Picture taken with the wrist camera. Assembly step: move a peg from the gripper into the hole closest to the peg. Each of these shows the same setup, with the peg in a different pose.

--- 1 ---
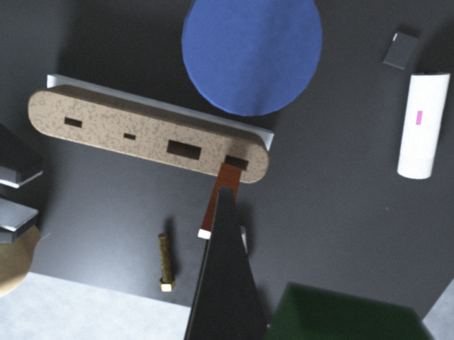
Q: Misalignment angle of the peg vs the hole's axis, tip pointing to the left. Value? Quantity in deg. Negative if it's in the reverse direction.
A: -11

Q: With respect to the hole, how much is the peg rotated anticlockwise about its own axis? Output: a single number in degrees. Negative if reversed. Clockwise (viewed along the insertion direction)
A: 0

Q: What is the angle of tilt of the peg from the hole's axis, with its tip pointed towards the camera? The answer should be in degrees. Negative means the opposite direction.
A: 13

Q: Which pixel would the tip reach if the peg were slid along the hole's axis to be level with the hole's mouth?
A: (231, 166)

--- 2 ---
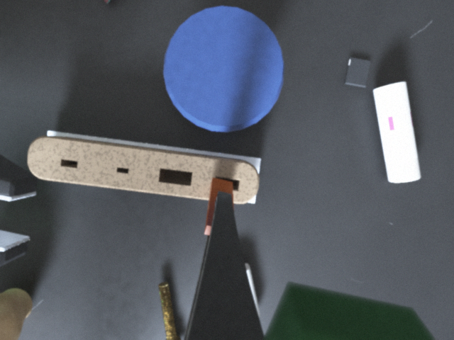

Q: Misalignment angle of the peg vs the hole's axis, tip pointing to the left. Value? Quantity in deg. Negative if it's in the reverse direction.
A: -2

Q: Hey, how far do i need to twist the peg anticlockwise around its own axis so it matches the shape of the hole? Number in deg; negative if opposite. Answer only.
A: 7

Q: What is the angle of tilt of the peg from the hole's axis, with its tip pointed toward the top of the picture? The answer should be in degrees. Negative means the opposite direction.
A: 17

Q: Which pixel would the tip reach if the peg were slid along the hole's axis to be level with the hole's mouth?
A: (221, 182)

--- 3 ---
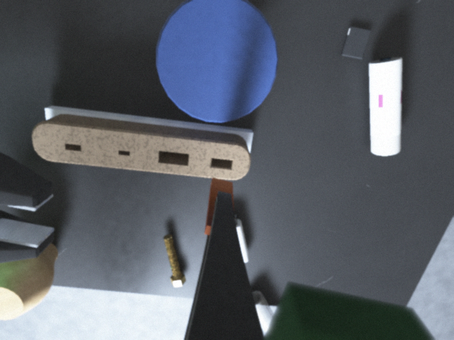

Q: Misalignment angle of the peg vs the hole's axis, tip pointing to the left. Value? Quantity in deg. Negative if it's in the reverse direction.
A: -2

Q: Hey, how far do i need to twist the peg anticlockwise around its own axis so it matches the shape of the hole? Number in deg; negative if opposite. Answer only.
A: 7

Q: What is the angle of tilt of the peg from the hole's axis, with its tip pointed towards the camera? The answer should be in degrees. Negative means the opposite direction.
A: -1

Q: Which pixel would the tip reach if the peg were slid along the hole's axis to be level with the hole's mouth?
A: (220, 169)

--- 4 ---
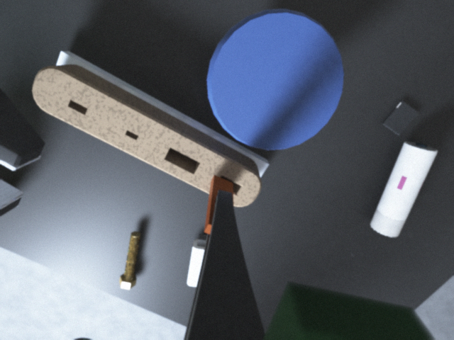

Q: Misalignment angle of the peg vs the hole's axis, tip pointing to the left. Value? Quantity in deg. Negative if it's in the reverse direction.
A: -1

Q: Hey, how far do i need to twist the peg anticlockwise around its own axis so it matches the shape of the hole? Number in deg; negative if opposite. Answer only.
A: -3

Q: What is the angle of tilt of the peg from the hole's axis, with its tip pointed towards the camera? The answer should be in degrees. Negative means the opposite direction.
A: 1

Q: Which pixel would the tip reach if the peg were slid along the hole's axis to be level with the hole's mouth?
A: (222, 181)

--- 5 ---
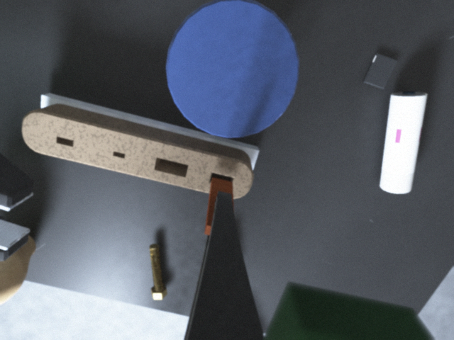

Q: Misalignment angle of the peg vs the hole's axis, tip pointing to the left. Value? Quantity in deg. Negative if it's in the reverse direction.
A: 0

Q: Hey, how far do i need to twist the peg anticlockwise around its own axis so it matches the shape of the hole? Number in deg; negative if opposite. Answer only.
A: 0

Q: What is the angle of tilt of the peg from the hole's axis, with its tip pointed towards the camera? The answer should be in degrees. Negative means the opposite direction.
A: 0

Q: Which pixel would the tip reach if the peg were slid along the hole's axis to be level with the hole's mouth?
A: (221, 179)
